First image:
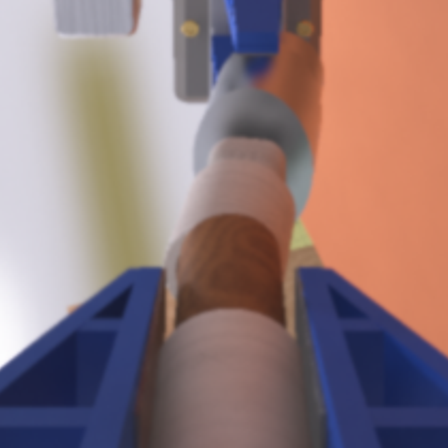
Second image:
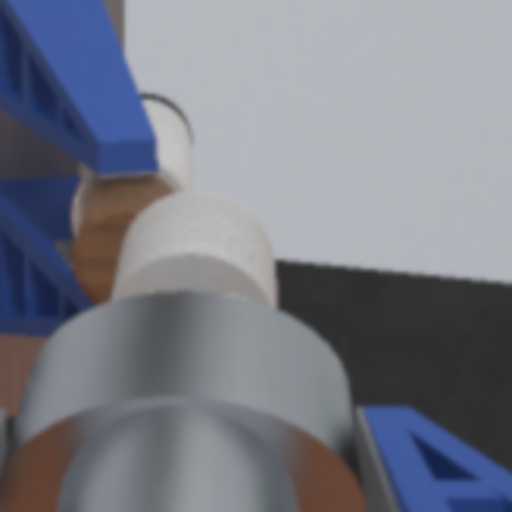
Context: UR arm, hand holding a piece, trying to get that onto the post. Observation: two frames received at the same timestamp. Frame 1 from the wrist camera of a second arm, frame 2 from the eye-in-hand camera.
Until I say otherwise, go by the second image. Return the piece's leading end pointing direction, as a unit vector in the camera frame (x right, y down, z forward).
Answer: [0.06, -0.20, 0.98]
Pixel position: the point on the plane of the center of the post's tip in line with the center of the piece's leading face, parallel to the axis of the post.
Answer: (196, 249)
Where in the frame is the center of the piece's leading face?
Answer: (197, 262)
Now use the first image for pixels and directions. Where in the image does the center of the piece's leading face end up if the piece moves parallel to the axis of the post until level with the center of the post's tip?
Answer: (221, 304)
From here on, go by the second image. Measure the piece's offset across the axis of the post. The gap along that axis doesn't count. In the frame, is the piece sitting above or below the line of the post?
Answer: Above
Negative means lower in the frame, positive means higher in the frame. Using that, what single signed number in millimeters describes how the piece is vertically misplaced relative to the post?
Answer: +1.4 mm
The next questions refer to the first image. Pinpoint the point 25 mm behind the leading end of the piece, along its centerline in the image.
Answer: (247, 183)
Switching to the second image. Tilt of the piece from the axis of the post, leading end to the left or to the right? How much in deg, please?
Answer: Right, 3°
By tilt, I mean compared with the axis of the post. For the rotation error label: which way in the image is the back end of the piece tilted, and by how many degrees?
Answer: Left, 3°
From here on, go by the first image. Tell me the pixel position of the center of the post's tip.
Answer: (230, 252)
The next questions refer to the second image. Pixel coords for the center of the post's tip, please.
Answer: (128, 260)
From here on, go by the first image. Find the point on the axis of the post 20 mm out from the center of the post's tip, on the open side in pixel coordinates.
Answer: (230, 178)
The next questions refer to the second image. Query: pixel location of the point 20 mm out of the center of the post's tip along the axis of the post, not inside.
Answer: (121, 306)
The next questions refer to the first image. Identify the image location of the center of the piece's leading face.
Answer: (222, 277)
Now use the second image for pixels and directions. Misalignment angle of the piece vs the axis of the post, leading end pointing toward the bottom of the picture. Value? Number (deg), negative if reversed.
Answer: -10
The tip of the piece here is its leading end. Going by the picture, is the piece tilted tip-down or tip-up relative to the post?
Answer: tip-up
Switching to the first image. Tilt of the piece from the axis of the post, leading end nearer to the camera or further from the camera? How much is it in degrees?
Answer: Further, 3°
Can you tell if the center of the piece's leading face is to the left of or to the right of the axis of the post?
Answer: Left
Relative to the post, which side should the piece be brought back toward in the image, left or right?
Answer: Right
